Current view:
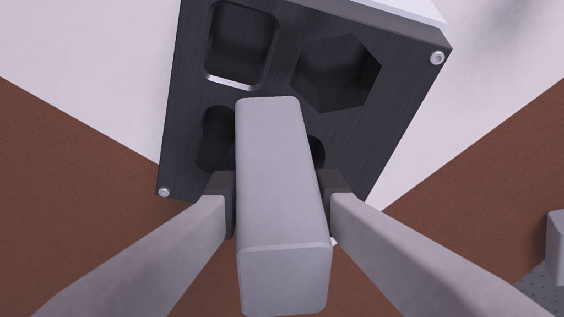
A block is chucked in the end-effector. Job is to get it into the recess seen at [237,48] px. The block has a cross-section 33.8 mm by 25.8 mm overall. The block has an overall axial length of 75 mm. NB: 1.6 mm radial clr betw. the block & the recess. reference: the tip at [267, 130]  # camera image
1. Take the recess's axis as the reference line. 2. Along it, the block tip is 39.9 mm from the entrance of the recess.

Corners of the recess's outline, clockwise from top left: [214, 1], [278, 20], [258, 90], [201, 74]
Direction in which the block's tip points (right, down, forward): [-0.09, -0.63, 0.77]
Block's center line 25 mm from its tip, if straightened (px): [263, 168]
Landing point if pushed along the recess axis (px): [273, 84]
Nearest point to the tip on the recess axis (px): [225, 90]
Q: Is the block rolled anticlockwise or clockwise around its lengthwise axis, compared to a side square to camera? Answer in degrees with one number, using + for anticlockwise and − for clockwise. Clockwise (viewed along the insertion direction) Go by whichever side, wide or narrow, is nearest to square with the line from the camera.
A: -4
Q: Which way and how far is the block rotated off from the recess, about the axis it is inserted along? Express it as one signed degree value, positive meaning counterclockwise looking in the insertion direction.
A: +16°
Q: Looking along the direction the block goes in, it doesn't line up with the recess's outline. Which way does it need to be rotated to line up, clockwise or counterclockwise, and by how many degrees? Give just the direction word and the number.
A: clockwise 16
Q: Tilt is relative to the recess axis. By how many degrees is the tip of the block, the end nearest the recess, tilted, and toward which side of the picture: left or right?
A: 7° to the left
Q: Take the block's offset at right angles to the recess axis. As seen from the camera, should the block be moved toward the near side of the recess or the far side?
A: near
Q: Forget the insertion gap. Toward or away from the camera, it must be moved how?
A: Toward the camera
